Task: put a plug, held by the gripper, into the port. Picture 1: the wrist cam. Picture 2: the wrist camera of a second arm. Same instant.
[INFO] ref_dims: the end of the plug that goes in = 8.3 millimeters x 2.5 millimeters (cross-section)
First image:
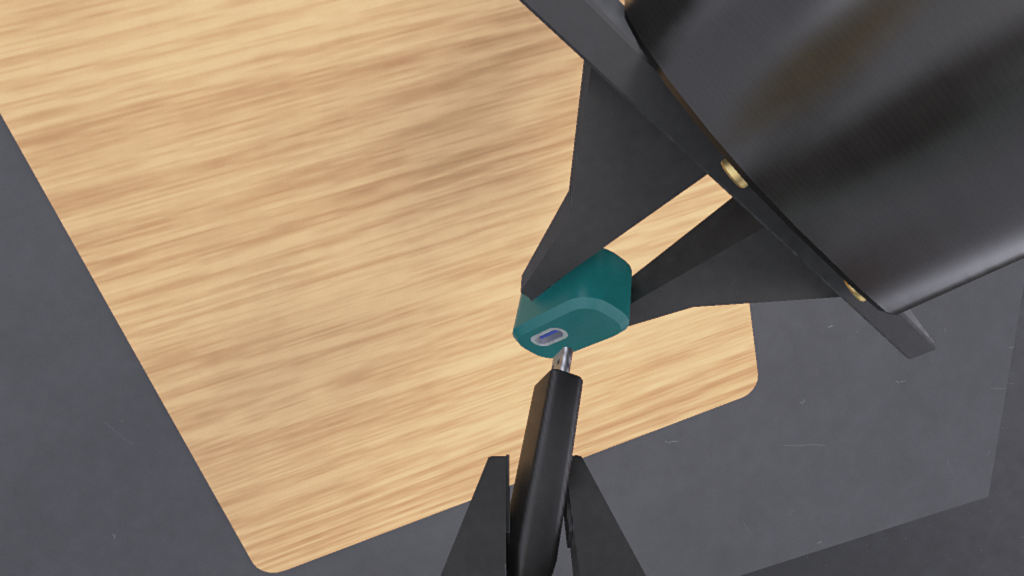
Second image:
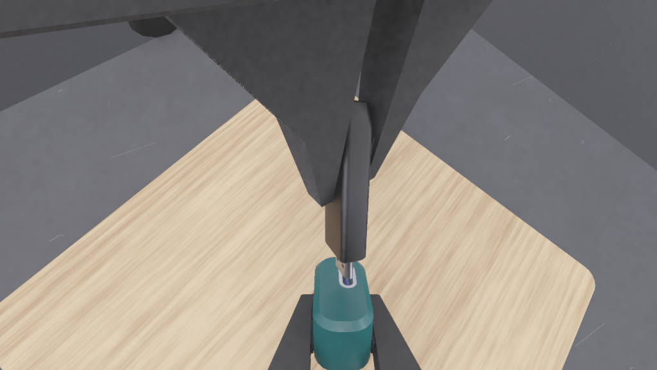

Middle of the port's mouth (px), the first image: [548, 337]
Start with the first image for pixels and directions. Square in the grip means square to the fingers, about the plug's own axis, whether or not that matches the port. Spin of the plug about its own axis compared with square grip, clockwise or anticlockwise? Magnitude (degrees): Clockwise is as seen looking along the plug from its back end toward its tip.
Clockwise, 16°
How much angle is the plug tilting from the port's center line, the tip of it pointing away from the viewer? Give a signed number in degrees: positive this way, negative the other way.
-2
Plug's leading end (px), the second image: [343, 271]
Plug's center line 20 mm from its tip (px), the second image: [345, 206]
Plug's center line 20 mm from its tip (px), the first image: [547, 440]
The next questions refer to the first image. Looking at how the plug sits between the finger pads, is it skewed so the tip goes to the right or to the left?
Right
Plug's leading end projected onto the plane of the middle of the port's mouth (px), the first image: [565, 334]
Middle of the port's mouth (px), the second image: [347, 275]
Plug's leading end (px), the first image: [563, 353]
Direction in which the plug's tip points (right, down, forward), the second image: [0.00, 0.95, 0.33]
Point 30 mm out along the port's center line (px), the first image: [527, 463]
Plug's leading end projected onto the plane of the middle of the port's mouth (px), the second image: [343, 285]
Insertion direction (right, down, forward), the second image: [0.00, 0.93, 0.37]
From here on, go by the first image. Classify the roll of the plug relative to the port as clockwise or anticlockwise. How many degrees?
Anticlockwise, 21°
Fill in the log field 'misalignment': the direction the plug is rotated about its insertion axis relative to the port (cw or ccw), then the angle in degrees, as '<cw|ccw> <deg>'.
ccw 21
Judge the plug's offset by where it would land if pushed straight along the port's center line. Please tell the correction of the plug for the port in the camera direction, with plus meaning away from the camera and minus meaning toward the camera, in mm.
+2.7 mm
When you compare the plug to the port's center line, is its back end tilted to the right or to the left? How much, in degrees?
Left, 2°
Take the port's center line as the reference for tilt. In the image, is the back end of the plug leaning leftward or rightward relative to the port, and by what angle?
Leftward, 2°
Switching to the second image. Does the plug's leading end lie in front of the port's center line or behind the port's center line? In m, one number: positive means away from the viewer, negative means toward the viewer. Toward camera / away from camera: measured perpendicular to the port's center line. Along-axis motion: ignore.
-0.0046
